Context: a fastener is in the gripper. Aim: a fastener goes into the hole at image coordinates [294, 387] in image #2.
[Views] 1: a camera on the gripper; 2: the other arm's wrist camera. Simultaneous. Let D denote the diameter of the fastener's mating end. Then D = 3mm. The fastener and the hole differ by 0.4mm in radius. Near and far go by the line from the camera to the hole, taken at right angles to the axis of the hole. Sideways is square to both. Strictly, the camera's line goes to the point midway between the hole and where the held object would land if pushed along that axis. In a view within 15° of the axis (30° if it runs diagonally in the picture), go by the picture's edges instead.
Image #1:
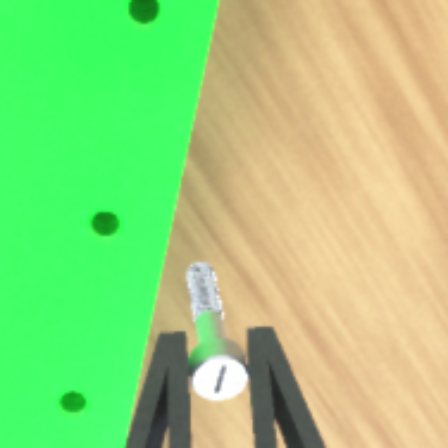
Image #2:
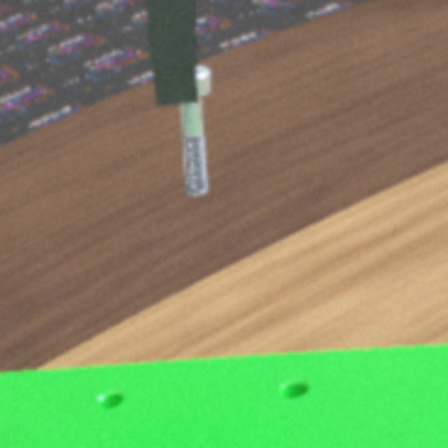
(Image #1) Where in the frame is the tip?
(200, 272)
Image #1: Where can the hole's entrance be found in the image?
(105, 225)
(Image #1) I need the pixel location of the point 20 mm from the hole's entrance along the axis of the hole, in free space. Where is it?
(103, 302)
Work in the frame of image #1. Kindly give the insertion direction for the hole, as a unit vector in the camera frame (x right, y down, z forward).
[-0.06, -0.51, 0.86]
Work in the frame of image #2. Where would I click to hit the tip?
(197, 191)
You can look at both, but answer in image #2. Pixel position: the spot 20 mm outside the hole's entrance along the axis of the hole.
(269, 273)
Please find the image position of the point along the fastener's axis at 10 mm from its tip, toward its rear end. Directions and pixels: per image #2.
(192, 124)
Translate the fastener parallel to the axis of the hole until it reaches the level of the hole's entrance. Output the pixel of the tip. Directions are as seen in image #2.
(237, 355)
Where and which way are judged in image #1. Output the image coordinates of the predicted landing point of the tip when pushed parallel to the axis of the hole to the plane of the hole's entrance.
(186, 162)
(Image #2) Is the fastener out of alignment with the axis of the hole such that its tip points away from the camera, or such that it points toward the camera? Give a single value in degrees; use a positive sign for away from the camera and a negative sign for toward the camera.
-2
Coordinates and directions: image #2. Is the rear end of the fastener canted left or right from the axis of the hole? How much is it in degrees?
7° right
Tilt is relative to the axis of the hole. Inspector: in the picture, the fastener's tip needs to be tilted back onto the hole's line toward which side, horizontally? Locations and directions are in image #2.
Right
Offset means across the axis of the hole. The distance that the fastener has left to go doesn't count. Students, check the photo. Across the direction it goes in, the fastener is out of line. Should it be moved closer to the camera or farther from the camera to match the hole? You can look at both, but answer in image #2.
Closer
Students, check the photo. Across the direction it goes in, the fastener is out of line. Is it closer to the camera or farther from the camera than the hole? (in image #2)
Farther
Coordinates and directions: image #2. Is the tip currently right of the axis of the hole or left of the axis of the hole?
Left
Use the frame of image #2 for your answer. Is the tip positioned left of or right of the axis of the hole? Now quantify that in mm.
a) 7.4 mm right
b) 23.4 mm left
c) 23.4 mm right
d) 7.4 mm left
d
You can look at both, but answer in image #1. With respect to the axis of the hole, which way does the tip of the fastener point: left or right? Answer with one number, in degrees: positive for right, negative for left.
-3
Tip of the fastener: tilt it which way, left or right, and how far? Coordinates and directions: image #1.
3° to the right
